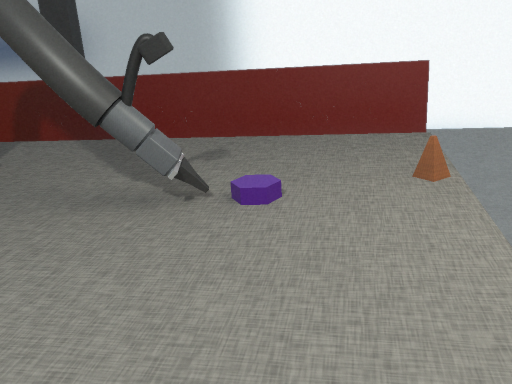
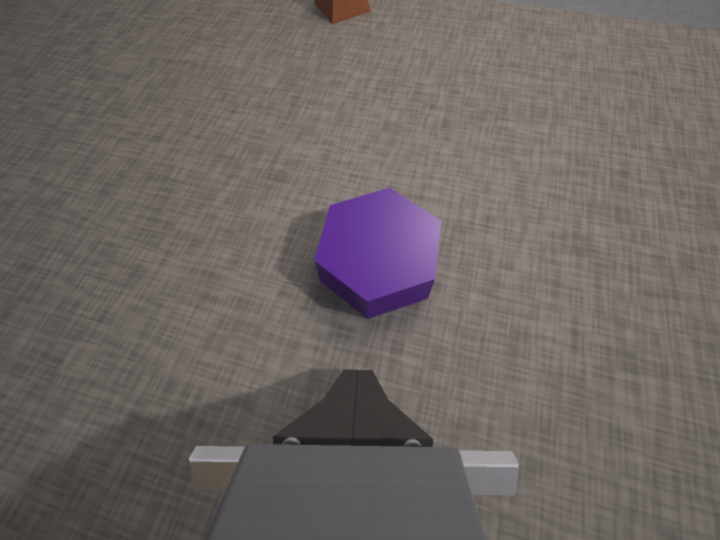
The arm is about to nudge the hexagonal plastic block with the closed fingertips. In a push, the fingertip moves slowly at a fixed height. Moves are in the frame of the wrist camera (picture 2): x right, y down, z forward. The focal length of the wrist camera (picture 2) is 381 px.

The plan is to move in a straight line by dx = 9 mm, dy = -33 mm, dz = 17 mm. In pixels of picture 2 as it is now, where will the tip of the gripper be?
(376, 294)

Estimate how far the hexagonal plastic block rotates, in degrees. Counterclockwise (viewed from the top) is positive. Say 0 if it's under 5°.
0
